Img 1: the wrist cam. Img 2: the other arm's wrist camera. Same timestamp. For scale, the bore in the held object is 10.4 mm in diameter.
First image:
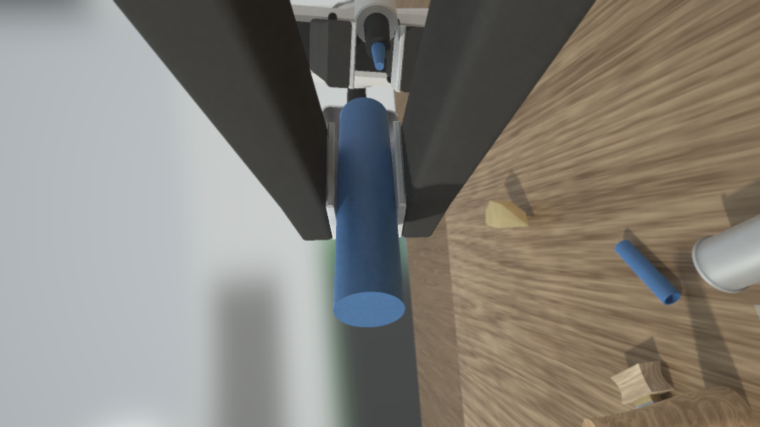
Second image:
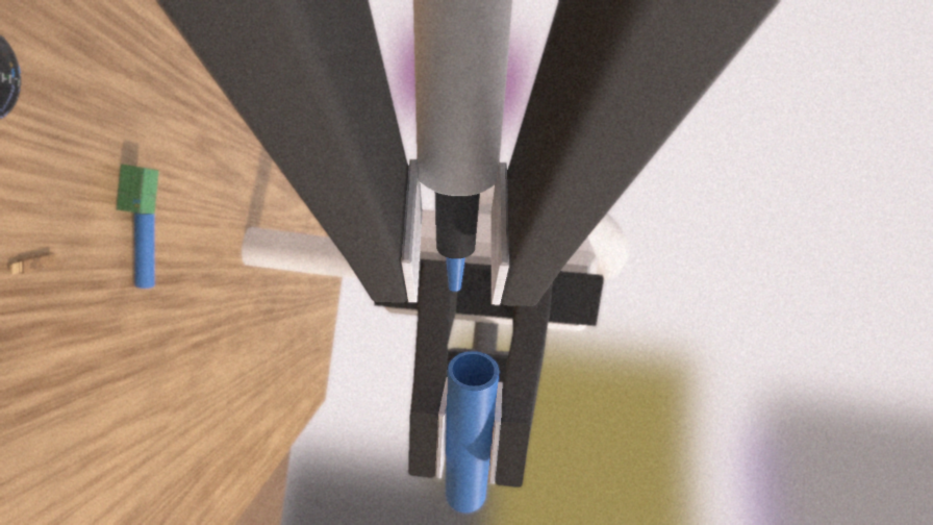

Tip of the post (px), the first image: [379, 66]
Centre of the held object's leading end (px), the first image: [363, 117]
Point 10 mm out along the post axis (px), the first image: [380, 84]
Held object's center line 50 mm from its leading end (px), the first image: [368, 276]
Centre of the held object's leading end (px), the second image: [473, 369]
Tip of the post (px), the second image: [454, 287]
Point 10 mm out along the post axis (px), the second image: [453, 320]
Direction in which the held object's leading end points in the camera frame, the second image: [0.04, -0.79, -0.61]
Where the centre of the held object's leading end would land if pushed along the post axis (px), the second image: [478, 288]
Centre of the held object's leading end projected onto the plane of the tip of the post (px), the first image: [362, 65]

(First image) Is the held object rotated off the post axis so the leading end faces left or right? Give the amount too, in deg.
0°

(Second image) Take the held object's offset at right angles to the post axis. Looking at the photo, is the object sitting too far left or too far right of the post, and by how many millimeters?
Too far right, 5.2 mm

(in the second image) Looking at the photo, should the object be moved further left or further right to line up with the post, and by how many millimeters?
Further left, 5.2 mm
